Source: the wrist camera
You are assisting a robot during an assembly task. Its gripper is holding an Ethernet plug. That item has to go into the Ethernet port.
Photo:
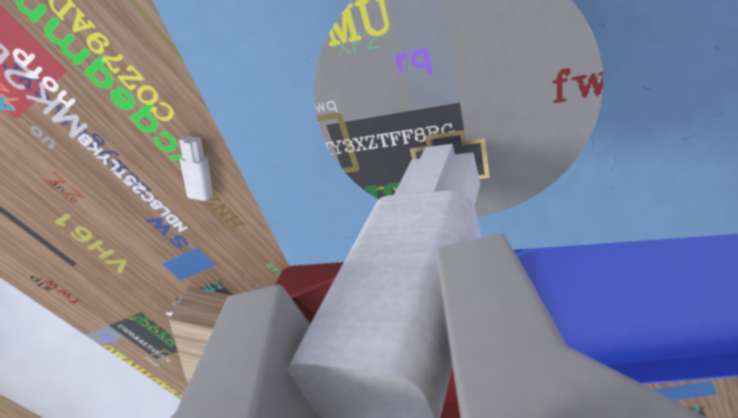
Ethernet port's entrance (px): (449, 163)
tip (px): (445, 171)
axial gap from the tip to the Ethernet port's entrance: 2.4 mm
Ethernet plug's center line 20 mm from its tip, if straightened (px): (441, 245)
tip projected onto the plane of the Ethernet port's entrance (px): (446, 163)
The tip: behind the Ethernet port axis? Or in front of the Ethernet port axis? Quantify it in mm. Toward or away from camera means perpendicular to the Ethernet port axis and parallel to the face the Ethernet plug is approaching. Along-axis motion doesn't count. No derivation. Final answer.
0.2 mm behind
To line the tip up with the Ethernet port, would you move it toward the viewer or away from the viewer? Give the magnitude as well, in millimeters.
0.2 mm toward
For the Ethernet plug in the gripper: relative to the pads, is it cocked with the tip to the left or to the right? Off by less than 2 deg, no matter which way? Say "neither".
right
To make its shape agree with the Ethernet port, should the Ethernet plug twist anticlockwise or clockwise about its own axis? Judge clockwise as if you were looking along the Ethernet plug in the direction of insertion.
clockwise
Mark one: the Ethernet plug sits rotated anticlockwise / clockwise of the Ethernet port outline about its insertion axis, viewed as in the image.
anticlockwise
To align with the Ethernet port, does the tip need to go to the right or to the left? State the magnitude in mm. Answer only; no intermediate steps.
0.7 mm right
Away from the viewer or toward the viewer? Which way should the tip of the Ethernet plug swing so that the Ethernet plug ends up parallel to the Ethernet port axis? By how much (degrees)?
1 deg toward
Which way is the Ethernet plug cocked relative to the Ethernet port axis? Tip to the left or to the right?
right
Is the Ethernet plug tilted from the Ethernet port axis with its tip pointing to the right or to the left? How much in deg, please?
10 deg right
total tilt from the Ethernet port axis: 10 deg
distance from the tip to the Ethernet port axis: 0.7 mm
